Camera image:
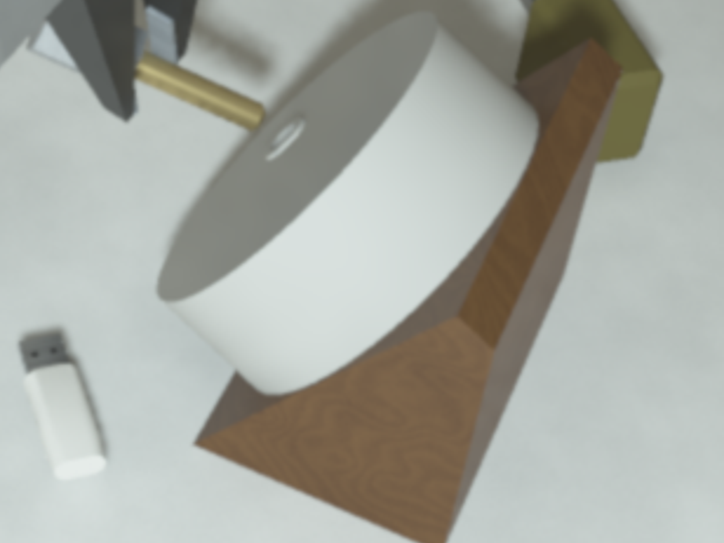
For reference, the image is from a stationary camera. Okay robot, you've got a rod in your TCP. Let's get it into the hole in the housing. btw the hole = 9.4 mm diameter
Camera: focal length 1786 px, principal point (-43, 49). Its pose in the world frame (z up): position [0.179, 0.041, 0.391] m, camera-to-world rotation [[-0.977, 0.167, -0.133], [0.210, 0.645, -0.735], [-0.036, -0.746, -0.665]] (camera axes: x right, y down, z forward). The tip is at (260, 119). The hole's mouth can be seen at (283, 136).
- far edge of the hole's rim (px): (280, 134)
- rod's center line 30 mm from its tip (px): (160, 73)
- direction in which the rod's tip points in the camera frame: [0.91, 0.41, 0.11]
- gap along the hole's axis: 0.008 m
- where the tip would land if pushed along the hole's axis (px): (281, 138)
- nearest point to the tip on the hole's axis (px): (262, 117)

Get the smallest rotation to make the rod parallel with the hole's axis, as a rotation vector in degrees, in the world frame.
[1, -13, -14]

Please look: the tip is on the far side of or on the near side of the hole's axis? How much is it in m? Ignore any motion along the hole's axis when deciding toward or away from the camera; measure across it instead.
Hard to tell from this view: somewhere between 0.007 m to the near side and 0.006 m to the far side. A closer look or another angle would help.

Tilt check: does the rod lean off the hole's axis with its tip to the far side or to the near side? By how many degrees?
far side, 6°

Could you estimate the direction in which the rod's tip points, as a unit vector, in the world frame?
[-0.83, 0.37, -0.41]

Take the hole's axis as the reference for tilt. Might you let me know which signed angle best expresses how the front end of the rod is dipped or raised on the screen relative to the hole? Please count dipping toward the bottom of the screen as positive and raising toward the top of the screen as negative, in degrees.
-18°
